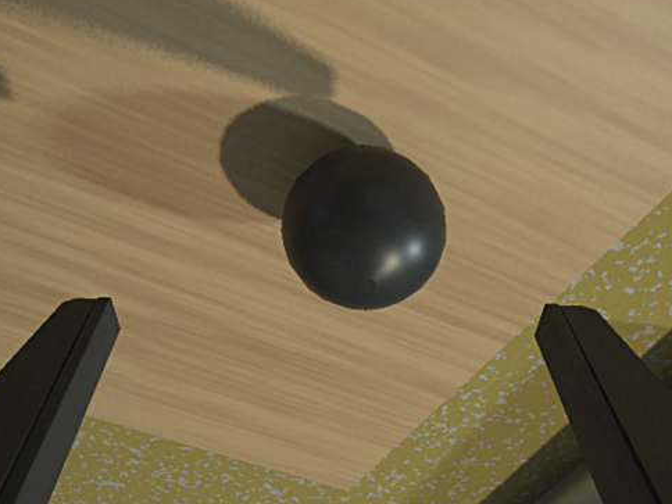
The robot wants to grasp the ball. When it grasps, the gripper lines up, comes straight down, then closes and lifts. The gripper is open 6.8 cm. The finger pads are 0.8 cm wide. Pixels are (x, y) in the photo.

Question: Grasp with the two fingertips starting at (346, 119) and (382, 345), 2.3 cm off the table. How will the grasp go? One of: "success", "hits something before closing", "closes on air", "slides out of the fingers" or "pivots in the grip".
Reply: success
